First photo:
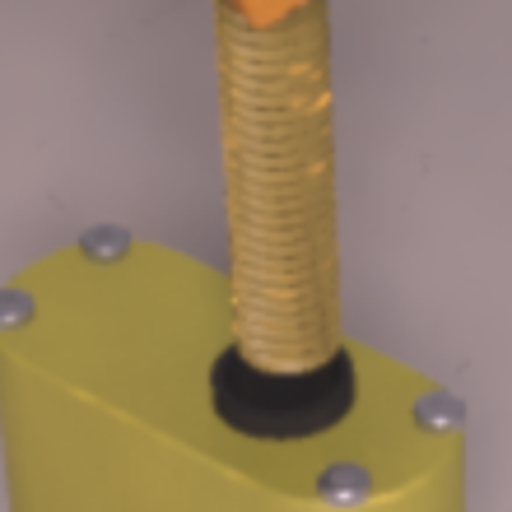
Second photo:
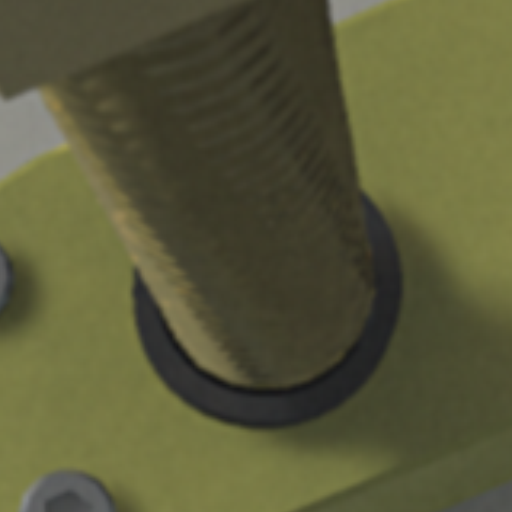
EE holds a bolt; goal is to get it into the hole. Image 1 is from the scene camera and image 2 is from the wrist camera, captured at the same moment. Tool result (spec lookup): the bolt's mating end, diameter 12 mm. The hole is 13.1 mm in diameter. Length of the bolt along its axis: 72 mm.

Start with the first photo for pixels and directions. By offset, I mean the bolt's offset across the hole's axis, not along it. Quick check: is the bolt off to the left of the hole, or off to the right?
It's off to the right.
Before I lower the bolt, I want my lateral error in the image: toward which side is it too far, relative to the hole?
The right.
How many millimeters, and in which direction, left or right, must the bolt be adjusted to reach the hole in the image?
0.9 mm, left
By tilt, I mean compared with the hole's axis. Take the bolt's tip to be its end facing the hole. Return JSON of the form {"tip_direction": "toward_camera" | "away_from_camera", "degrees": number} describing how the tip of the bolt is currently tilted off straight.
{"tip_direction": "away_from_camera", "degrees": 8}
